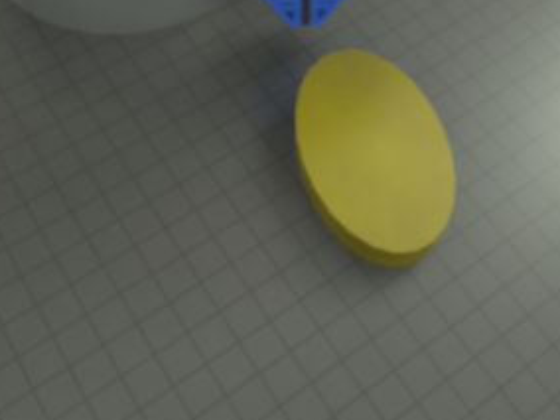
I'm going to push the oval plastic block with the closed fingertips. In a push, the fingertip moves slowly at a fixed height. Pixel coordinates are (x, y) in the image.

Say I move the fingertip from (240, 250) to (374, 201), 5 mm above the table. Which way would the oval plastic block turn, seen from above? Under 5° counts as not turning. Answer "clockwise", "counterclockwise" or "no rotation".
counterclockwise
